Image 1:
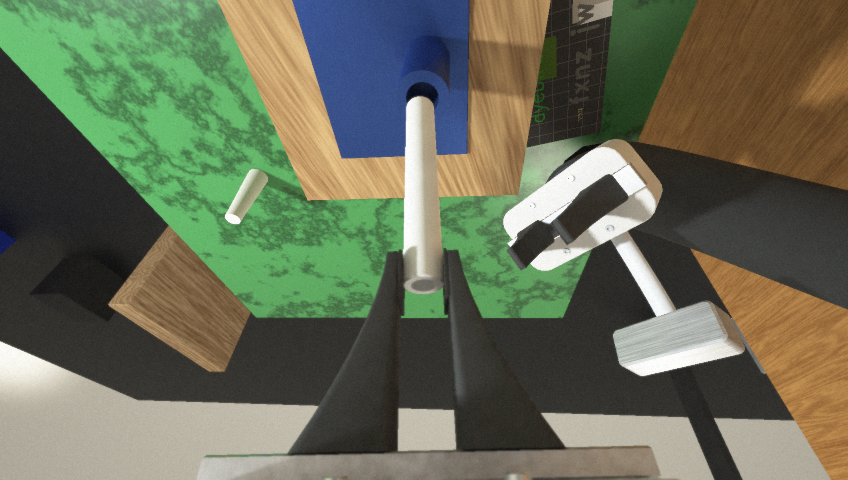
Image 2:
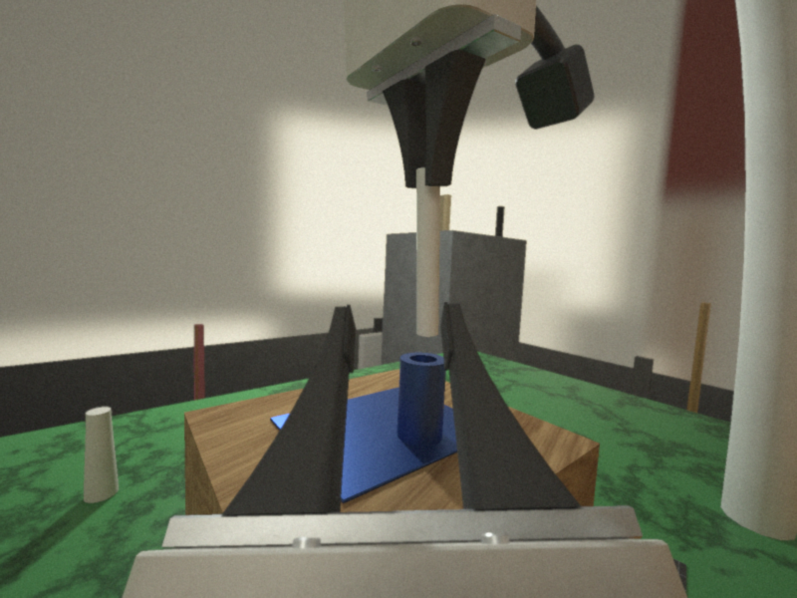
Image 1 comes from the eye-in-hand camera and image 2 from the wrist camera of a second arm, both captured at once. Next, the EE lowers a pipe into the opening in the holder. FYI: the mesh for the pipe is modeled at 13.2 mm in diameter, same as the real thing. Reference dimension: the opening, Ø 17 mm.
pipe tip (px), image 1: [420, 109]
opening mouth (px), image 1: [422, 98]
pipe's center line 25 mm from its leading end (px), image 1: [420, 143]
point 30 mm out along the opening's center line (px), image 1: [418, 129]
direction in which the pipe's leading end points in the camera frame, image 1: [-0.02, -0.82, 0.57]
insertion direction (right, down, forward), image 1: [0.05, -0.75, 0.66]
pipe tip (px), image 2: [427, 333]
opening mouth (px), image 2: [423, 358]
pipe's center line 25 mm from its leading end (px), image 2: [427, 292]
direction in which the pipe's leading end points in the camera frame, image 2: [0.01, 0.98, 0.21]
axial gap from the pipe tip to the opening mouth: 15.6 mm
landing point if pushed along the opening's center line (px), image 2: [426, 358]
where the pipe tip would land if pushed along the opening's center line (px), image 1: [422, 94]
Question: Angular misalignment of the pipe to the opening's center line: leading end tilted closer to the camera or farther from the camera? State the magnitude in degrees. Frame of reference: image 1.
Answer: 6° closer
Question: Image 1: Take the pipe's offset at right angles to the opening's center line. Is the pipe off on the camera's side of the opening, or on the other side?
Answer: the camera's side
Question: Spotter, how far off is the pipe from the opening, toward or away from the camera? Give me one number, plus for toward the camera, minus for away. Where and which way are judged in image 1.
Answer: +2.3 mm
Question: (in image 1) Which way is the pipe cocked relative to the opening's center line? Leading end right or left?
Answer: left
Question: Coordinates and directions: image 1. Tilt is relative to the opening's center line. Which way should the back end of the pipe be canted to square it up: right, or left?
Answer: It should be canted left.
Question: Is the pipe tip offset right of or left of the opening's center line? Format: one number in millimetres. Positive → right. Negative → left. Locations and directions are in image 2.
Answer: +1.7
